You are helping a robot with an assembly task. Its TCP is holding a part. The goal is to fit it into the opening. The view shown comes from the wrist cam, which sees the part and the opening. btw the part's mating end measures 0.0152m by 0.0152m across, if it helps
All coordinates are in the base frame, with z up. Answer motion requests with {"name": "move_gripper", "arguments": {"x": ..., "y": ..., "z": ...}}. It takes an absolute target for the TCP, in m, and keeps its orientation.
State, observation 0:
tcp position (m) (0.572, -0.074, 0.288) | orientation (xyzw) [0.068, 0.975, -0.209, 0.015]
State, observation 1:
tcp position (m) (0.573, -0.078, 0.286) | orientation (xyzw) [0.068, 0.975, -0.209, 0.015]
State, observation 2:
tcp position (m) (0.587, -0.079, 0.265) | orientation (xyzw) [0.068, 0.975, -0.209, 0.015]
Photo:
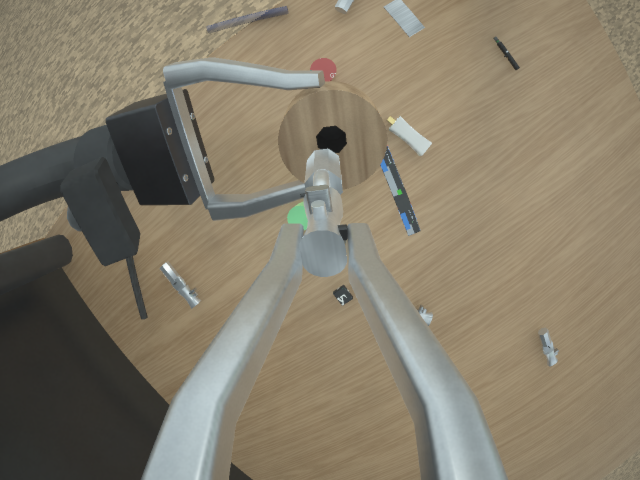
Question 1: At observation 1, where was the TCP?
(0.573, -0.078, 0.286)
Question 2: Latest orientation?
[0.068, 0.975, -0.209, 0.015]
